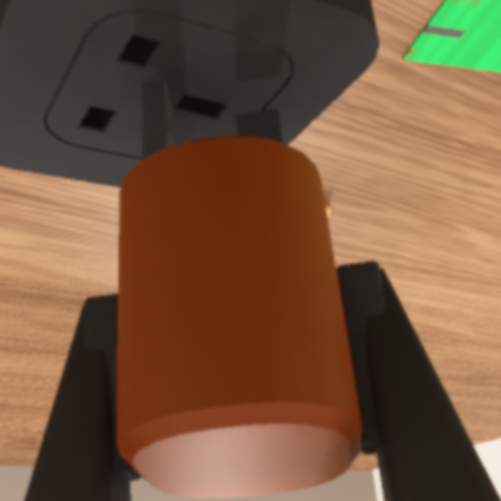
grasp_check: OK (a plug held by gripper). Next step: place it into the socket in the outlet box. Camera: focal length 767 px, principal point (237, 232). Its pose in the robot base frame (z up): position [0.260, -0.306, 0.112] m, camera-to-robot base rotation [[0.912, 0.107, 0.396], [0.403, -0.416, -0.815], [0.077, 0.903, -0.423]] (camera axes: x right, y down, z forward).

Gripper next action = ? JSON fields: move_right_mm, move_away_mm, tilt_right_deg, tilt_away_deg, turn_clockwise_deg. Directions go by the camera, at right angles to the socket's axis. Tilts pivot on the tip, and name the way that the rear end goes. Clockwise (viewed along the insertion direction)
{"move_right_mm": -9.8, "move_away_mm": -2.4, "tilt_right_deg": 0, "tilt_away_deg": 7, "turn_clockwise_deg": 35}

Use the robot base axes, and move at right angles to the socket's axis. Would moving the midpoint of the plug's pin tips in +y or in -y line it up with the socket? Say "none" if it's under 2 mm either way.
none

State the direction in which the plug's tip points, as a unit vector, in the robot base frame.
[0.05, -0.11, -0.99]

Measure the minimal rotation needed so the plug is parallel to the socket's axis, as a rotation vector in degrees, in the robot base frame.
[6, 3, 0]

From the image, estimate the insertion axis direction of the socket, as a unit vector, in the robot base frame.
[0.00, 0.00, -1.00]
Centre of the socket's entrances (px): (165, 99)
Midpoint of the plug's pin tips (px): (218, 122)
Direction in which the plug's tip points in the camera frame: [-0.08, -0.85, 0.53]
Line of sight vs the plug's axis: 50°
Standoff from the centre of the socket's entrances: 4.1 mm
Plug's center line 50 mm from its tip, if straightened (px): (239, 382)
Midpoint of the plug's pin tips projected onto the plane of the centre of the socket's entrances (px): (217, 104)
